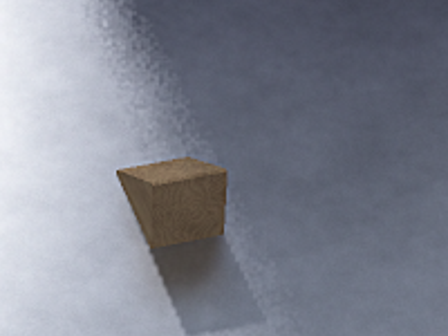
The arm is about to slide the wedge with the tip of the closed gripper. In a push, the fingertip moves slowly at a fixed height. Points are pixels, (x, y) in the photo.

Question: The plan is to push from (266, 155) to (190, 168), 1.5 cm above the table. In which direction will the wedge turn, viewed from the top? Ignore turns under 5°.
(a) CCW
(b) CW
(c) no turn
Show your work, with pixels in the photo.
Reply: In the photo, it goes mostly left.
The center of mass is at (175, 193).
The push's line passes above the center of mass.
Pushing left, above the center of mass, turns it counterclockwise.
Answer: a
